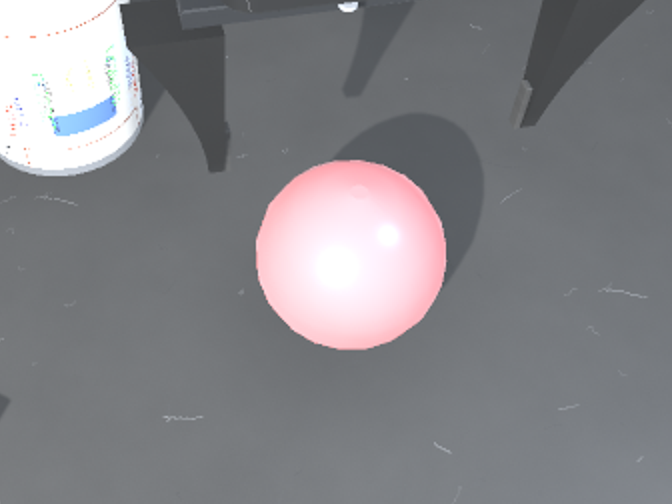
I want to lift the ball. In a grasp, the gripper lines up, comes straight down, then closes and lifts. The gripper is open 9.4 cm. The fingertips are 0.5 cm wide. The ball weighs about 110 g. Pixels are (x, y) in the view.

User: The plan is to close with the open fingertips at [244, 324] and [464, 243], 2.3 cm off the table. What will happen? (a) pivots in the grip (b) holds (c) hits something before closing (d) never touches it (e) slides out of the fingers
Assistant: b
